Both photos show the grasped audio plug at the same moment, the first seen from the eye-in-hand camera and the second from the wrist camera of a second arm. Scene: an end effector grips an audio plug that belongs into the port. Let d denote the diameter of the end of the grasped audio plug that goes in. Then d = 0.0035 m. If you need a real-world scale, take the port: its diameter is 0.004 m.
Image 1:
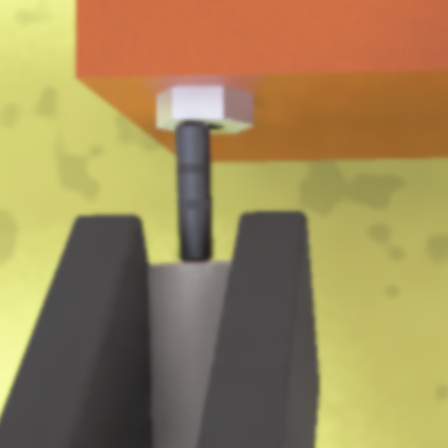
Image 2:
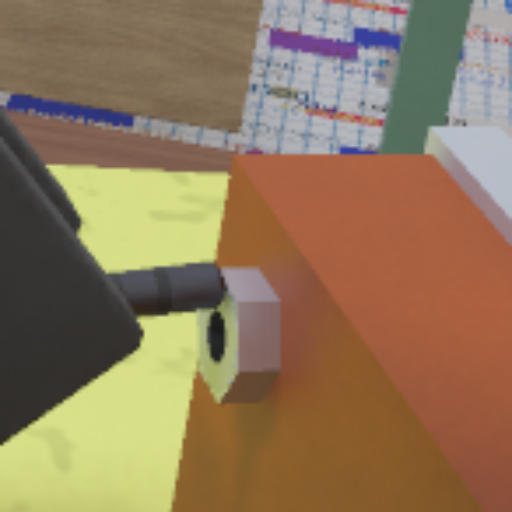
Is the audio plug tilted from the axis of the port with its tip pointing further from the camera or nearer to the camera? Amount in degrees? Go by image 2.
Nearer, 3 deg
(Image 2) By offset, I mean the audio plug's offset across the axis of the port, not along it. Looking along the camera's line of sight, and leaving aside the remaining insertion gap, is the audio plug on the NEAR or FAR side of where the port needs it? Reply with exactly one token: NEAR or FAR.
NEAR
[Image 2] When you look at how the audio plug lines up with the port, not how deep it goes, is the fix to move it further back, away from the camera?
Yes
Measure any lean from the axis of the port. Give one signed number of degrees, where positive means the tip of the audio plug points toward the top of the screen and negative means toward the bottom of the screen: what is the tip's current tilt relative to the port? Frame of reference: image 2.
6
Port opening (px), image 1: (205, 126)
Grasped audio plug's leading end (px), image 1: (192, 122)
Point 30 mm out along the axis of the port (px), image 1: (205, 421)
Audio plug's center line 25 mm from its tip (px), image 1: (199, 373)
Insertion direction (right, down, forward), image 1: [-0.02, -0.99, 0.11]
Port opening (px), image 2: (217, 336)
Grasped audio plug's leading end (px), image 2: (219, 284)
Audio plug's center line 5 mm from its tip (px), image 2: (154, 291)
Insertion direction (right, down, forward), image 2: [0.95, -0.04, 0.30]
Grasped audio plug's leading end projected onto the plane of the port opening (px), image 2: (223, 283)
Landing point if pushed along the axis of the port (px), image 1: (192, 119)
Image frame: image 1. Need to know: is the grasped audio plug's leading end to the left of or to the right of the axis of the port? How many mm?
Left, 1.3 mm
